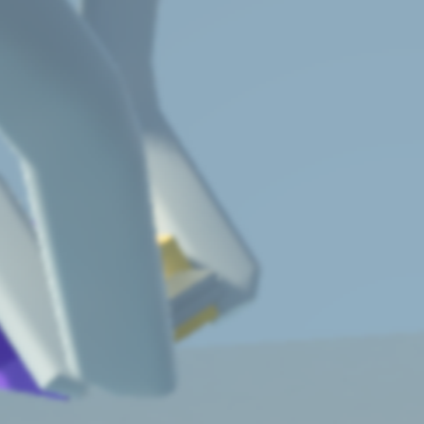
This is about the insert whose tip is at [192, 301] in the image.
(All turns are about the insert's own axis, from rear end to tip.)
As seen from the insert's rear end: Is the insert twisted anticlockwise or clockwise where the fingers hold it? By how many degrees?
5° clockwise
